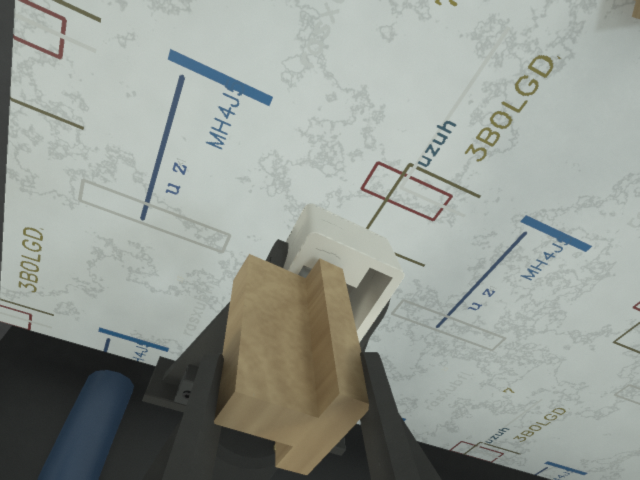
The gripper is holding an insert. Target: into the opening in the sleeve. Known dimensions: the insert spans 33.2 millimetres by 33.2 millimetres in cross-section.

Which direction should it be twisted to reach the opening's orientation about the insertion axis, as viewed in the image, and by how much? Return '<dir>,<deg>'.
counterclockwise,3
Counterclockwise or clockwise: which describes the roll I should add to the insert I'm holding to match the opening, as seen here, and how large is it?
Counterclockwise, 3°.
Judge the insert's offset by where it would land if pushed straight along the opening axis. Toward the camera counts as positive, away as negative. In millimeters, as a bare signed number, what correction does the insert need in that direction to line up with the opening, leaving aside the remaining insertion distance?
-9.0
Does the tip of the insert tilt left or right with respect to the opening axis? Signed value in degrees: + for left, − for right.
0
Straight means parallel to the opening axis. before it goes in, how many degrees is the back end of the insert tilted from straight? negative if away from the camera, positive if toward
-6°
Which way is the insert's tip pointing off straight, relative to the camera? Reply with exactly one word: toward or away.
toward
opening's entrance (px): (334, 295)
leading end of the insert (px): (281, 284)
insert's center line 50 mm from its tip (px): (283, 393)
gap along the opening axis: 3.2 mm
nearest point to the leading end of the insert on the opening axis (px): (334, 299)
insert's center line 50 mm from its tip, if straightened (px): (279, 381)
